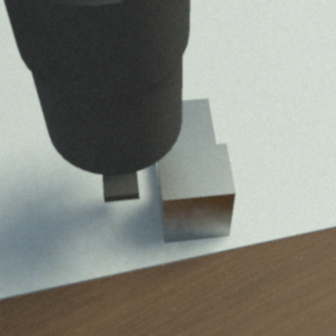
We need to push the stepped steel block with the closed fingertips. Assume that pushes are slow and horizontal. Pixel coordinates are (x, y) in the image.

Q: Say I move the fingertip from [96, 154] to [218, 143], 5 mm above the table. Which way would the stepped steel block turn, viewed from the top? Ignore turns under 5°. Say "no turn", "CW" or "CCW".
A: CW
